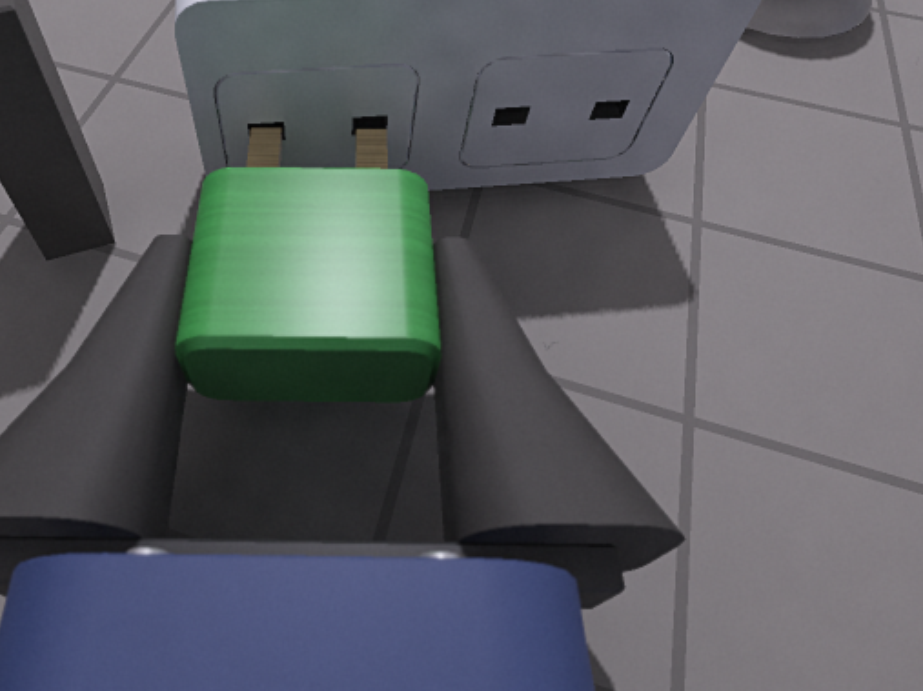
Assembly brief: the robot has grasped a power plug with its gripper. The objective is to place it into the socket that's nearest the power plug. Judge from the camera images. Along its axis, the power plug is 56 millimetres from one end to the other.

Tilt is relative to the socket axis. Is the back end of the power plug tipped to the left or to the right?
left

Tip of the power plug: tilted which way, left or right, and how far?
6.4° to the right

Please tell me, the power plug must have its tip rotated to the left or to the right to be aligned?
To the left.
